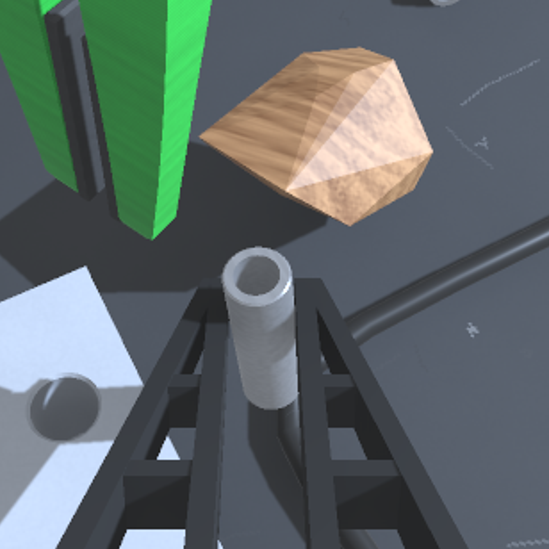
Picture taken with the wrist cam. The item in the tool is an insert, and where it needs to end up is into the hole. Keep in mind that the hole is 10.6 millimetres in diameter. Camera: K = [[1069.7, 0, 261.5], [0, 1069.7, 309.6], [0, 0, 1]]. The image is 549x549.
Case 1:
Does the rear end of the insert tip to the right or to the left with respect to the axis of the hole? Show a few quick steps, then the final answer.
Bottom at [271, 382]
20 mm back along its center line: [262, 314]
If it were straight, that would be at [267, 317]
The difference has a component of 4.6 px to the left
At about 7.66 px/mm, that's 4.6 / 7.66 = 0.6 mm
Its rear end leans asin(0.6 / 20) = 2° that way, so its bottom points to the right
Answer: Left
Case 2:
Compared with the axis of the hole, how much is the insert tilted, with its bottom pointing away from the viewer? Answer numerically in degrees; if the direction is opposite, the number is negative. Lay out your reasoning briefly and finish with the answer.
Bottom at [271, 382]
20 mm back along its center line: [262, 314]
If it were straight, that would be at [267, 317]
The difference has a component of 4.3 px away from the viewer
At about 6.81 px/mm, that's 4.3 / 6.81 = 0.6 mm
Its rear end leans asin(0.6 / 20) = 2° that way, so its bottom points toward the viewer
Answer: -2
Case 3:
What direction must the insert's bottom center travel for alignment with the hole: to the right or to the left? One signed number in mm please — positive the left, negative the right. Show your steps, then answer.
Bottom at [271, 382], hole at [63, 406]
Gap along the axis ≈ 7.1 mm
Pushed straight in, it lands at [273, 402]
Its miss has a component of 203.2 px to the right
Scale that way ≈ 6.61 px/mm
Offset = 203.2 / 6.61 = 30.7 mm
Answer: 30.7
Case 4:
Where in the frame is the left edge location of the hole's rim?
[29, 416]
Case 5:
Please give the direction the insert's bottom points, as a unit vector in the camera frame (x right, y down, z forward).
[0.07, 0.50, 0.86]
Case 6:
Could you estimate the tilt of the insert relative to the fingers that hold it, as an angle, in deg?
59
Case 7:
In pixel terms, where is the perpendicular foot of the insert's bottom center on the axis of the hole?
[54, 387]
